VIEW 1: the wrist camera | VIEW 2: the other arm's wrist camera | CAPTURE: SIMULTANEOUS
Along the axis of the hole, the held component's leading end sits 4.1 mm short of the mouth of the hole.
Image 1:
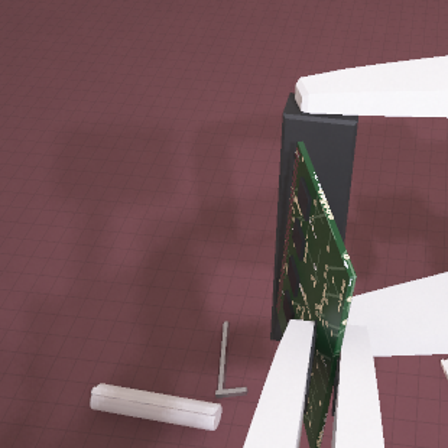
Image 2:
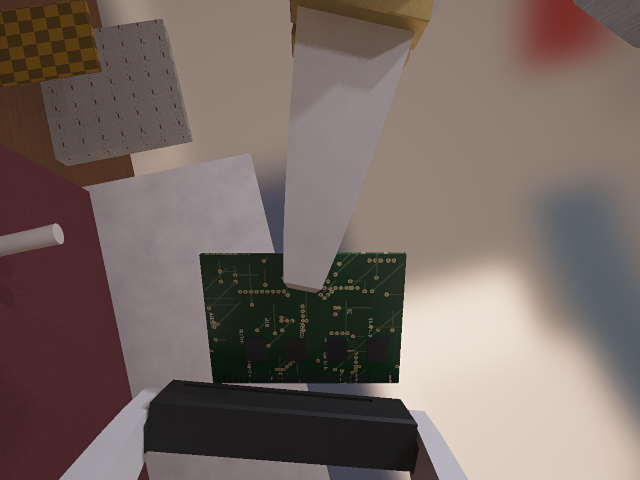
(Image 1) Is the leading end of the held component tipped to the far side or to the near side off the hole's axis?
Near side

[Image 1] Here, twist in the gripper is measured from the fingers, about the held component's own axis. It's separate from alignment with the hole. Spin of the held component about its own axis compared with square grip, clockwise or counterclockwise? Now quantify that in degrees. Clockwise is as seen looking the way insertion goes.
Clockwise, 3°

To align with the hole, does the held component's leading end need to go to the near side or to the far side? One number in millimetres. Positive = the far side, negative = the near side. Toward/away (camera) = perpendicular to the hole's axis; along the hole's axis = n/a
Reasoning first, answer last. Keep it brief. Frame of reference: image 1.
Image 1: leading end at (288,232), hole at (292,249)
Image 2: leading end at (305,382), hole at (278,392)
Let g be the gap along the axis, d the offset away from image 1's camera, and s the offset to the right in image 1
s ≈ -2.3 mm
In image 1 it looks -4.6 mm out along the axis: 0.62 g + 0.78 d + 0.01 s = -4.6
In image 2 it looks 4.2 mm out along the axis: 0.95 g + 0.05 d - 0.31 s = 4.2
Solving: g = 4.2 mm, d = -9.2 mm
So: +9.2

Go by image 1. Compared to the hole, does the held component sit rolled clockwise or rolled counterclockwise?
Clockwise
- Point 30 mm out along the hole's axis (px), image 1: (277,320)
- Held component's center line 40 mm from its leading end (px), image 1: (322,345)
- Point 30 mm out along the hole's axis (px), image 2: (286,308)
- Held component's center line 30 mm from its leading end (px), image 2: (303,307)
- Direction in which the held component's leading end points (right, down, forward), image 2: [0.01, 0.95, 0.32]
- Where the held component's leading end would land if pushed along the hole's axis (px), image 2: (304,393)
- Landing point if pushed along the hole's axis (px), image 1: (290,224)

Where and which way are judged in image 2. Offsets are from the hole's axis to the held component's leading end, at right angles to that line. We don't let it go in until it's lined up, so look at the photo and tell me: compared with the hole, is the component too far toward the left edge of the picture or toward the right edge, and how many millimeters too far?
Toward the right edge, 9.3 mm

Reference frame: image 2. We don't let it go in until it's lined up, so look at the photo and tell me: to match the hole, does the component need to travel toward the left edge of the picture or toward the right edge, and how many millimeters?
Toward the left edge, 9.3 mm
